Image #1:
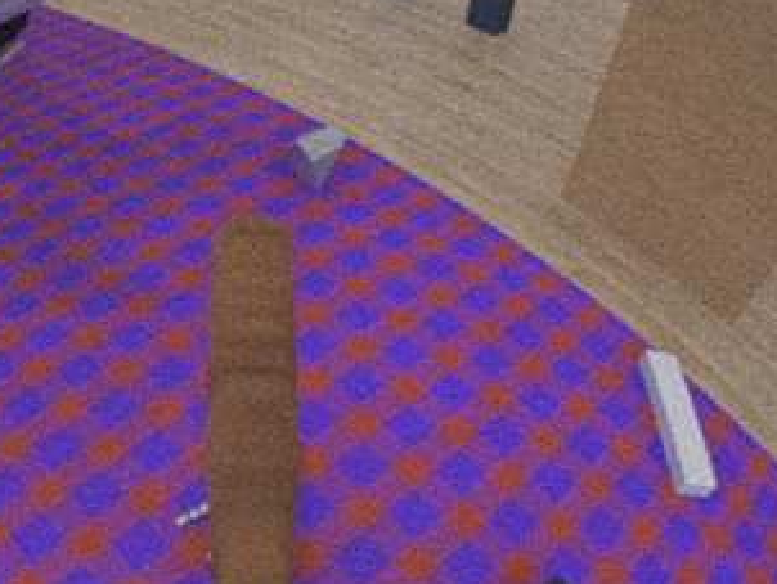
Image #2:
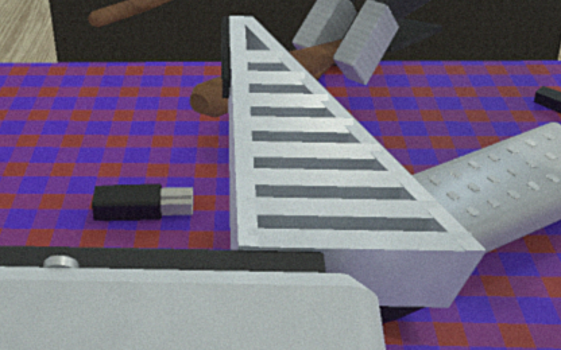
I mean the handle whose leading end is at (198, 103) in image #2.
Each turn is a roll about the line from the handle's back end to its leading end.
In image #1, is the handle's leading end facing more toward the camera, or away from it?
Away
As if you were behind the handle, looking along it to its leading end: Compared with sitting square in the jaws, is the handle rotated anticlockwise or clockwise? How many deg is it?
8° clockwise
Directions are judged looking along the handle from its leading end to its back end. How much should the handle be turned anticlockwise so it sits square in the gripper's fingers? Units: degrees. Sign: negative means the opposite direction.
-8
